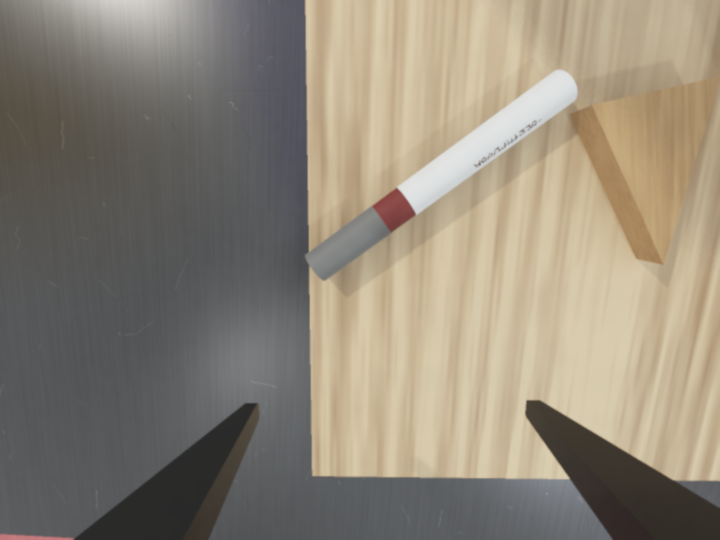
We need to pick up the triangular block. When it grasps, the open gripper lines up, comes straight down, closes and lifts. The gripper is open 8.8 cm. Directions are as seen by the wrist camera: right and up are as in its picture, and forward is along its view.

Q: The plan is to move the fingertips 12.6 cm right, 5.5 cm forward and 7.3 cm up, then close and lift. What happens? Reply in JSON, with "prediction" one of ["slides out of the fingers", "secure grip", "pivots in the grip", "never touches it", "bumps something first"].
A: {"prediction": "secure grip"}

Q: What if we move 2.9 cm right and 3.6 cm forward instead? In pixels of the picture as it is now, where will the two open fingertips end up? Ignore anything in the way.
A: [350, 376] and [553, 374]

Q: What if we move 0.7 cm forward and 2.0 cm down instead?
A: [265, 457] and [515, 455]

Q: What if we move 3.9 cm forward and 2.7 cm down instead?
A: [284, 436] and [484, 434]
